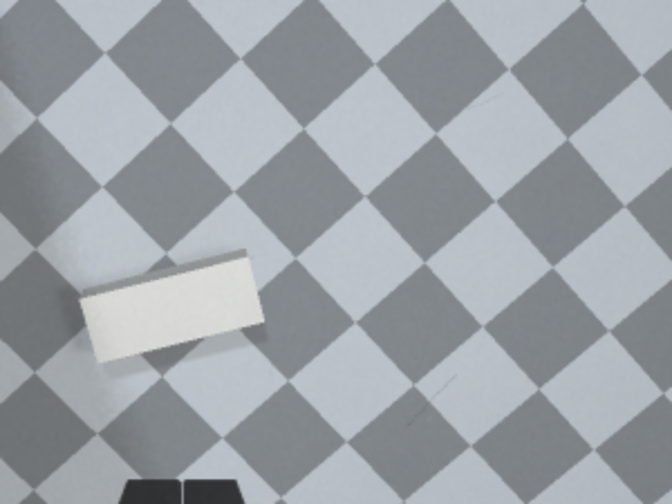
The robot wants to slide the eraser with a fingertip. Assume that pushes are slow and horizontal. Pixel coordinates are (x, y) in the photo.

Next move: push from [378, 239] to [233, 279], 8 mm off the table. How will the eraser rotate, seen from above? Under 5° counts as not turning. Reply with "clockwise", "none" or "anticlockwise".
none
